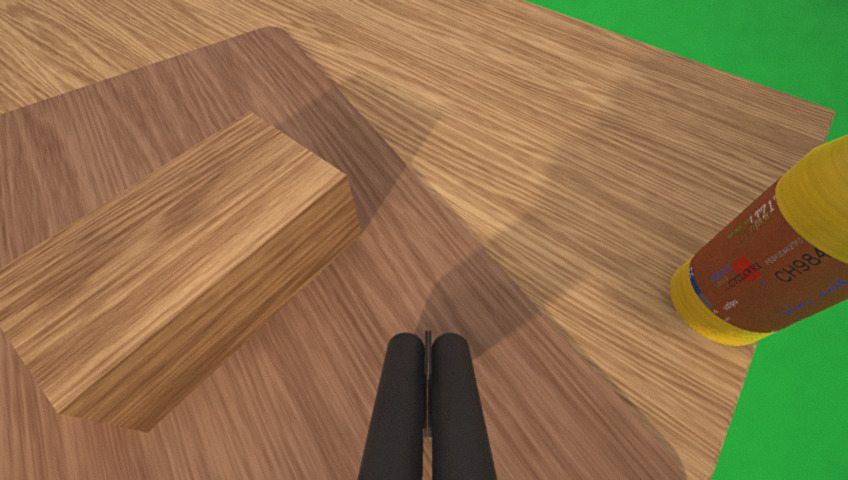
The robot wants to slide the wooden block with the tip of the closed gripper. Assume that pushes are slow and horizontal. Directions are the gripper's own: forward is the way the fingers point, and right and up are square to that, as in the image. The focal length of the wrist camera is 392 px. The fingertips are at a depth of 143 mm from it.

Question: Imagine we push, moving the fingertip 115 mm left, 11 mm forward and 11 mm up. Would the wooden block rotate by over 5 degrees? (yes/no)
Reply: yes

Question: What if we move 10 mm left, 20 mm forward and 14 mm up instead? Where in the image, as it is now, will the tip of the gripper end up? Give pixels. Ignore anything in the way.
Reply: (404, 301)

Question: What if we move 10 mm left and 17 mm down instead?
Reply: (402, 398)

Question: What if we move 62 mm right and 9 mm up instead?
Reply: (600, 335)

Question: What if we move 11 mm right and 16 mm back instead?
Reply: (463, 381)

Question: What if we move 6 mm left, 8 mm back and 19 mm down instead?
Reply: (409, 417)
